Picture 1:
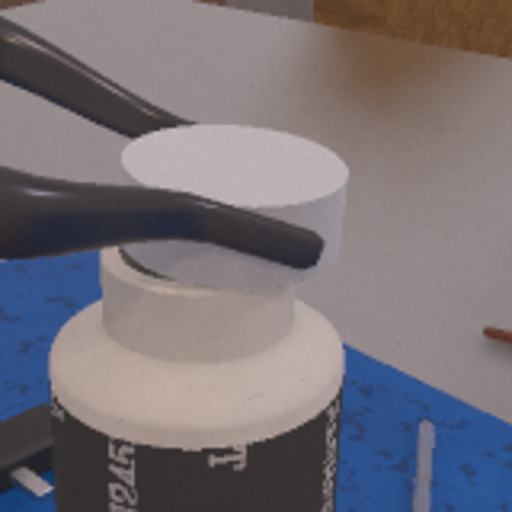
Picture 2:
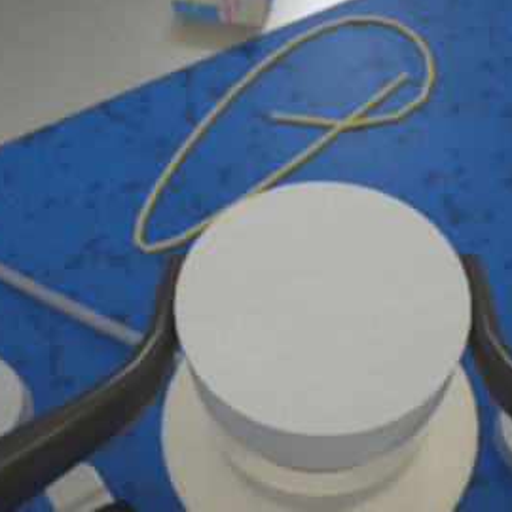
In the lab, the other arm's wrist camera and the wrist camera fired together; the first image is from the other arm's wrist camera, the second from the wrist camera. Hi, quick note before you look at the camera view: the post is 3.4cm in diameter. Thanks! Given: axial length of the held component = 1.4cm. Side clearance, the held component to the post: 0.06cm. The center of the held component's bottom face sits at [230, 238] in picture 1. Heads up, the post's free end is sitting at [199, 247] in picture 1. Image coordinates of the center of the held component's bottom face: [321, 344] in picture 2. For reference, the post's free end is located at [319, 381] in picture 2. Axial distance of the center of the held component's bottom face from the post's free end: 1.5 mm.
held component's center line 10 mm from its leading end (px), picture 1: [234, 185]
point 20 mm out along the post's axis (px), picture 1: [200, 139]
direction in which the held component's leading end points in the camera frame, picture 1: [-0.10, 0.92, 0.37]
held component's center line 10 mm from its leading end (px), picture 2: [322, 312]
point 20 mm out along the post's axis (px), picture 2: [318, 324]
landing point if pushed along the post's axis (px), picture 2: [321, 348]
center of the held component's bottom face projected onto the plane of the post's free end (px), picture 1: [230, 246]

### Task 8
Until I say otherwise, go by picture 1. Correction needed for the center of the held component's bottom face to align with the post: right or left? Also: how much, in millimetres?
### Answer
5.3 mm left

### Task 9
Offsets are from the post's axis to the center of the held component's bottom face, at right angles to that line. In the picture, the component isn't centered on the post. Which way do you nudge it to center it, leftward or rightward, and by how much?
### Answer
Leftward, 5.3 mm

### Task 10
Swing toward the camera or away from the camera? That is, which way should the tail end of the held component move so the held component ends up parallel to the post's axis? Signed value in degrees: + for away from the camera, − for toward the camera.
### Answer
+0.6

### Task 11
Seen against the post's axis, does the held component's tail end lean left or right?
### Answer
right

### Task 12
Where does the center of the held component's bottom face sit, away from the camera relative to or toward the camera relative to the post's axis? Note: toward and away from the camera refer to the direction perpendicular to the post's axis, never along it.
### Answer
away

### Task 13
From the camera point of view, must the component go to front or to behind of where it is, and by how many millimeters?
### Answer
To front, 0.7 mm

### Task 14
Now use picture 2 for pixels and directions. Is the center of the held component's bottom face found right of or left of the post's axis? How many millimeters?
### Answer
0.3 mm right
